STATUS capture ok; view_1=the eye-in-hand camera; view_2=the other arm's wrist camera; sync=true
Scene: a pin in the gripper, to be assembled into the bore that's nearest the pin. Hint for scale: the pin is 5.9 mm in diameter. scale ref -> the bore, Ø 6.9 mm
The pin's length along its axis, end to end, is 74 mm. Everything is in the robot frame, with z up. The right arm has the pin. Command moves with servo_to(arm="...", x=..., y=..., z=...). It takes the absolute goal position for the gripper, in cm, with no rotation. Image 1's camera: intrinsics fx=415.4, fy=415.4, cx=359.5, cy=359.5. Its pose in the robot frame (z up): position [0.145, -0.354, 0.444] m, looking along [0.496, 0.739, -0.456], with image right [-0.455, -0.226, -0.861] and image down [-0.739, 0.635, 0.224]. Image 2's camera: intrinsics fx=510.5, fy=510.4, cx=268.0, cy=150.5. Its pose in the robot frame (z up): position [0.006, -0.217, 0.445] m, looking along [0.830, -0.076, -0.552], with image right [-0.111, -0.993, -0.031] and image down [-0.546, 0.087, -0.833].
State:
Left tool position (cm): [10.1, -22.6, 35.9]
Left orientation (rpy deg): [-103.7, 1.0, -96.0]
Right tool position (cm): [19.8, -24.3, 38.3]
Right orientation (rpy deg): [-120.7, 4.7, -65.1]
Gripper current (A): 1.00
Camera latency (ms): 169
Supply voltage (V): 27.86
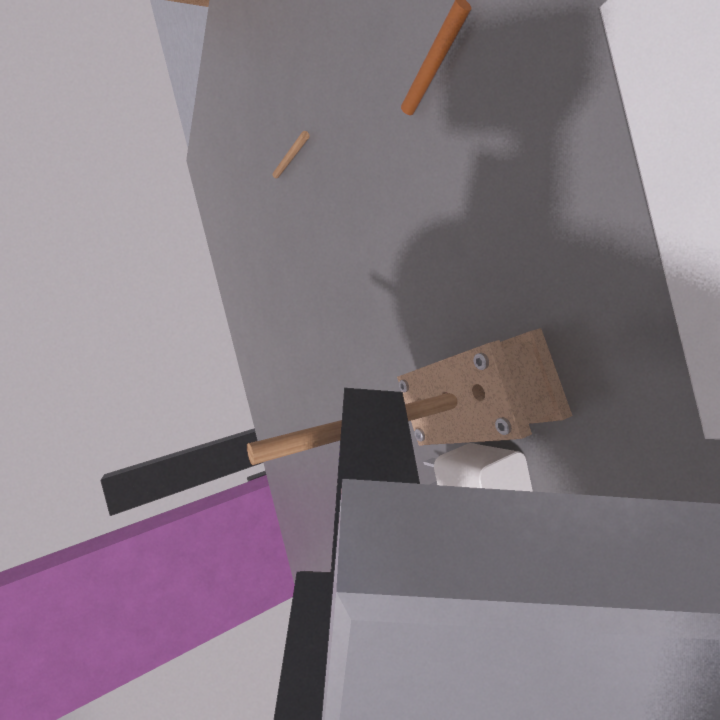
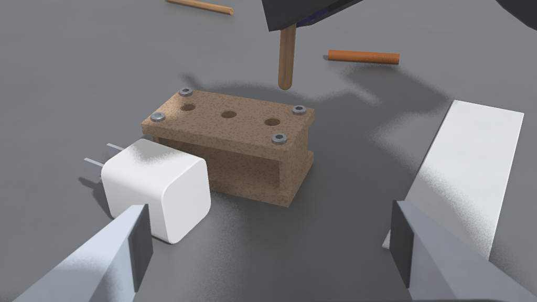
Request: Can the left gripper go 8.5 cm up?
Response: servo_to(arm="left", x=10.1, y=-22.6, z=44.4)
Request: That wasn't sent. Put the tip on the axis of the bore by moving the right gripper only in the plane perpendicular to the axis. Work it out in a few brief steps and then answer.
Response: Now at [19.8, -24.3, 38.3]
Move by [0.2, 0.5, 0.0]
x: 19.8 + 0.2 = 20.0
y: -24.3 + 0.5 = -23.8
z: 38.3 + 0.0 = 38.3
Answer: servo_to(arm="right", x=20.0, y=-23.8, z=38.3)
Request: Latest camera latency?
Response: 169 ms
